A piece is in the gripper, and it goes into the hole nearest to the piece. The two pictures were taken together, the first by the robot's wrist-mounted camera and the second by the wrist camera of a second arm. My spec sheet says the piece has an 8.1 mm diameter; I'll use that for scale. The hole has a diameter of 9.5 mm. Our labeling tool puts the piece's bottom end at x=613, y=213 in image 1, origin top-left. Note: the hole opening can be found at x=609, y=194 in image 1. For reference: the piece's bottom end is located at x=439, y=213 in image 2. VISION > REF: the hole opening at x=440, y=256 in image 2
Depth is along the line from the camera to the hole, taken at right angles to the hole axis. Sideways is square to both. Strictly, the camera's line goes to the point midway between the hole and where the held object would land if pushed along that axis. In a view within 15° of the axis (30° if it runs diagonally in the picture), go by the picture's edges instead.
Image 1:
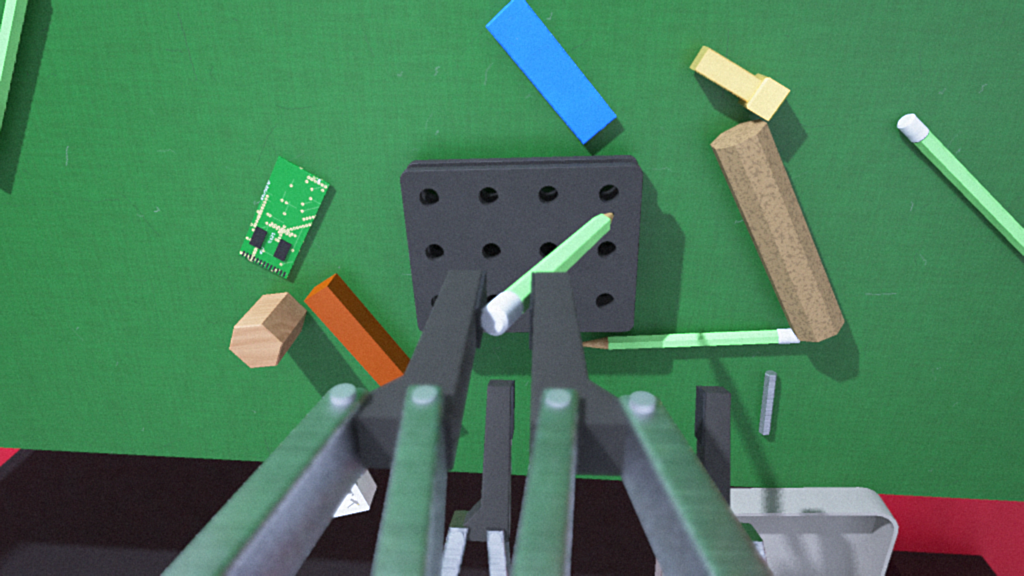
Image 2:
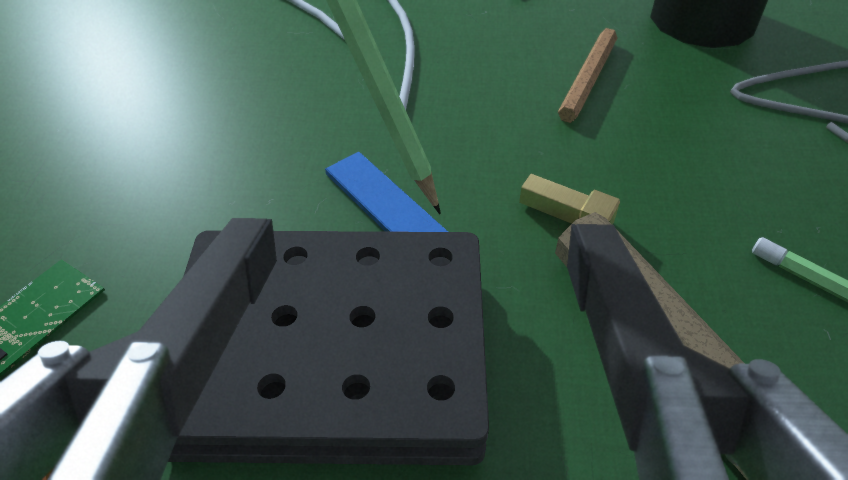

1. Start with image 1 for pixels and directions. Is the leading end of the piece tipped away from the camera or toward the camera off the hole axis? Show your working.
Leading end at x=613, y=213
50 mm back along its center line: x=579, y=243
If it were straight, that would be at x=627, y=259
The difference has a component of 26.6 px toward the camera
At about 2.56 px/mm, that's 26.6 / 2.56 = 10.4 mm
Its rear end leans asin(10.4 / 50) = 12° that way, so its leading end points away from the camera
Final answer: Away
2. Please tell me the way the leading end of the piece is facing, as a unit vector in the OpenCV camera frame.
[0.39, -0.33, 0.86]
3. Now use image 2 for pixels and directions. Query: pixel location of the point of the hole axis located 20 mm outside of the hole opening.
x=441, y=222
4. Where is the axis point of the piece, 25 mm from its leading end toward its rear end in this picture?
x=415, y=160
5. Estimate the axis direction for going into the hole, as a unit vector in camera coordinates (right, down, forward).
[0.00, 0.66, 0.75]
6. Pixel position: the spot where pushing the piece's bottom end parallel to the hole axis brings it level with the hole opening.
x=439, y=257
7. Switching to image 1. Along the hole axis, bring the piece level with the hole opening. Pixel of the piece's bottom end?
x=607, y=195
